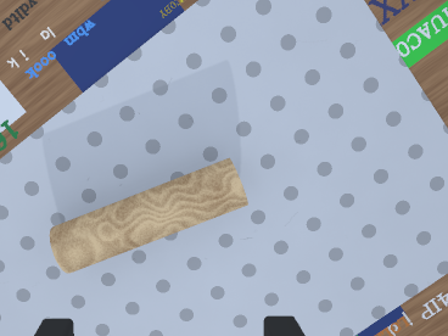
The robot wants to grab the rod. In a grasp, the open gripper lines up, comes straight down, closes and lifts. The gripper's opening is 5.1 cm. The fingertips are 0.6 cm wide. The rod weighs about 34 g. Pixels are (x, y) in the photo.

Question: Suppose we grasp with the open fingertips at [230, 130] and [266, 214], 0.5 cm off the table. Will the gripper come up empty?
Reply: Yes.
